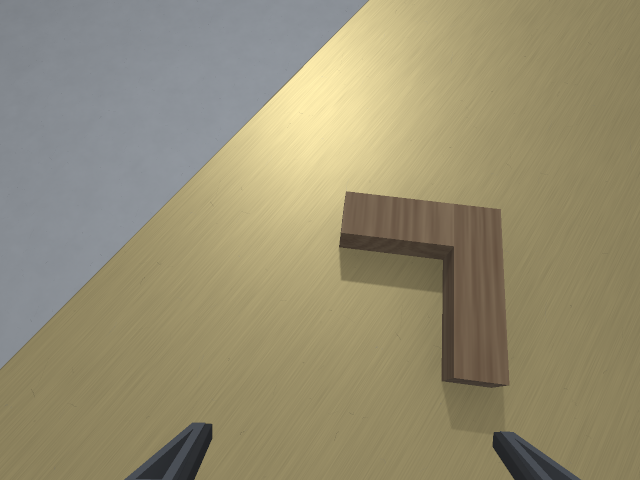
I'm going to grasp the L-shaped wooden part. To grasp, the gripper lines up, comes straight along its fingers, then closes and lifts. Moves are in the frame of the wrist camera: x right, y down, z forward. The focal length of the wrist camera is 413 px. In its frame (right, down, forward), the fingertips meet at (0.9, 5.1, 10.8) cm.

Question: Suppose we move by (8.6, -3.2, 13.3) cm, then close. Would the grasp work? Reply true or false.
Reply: false
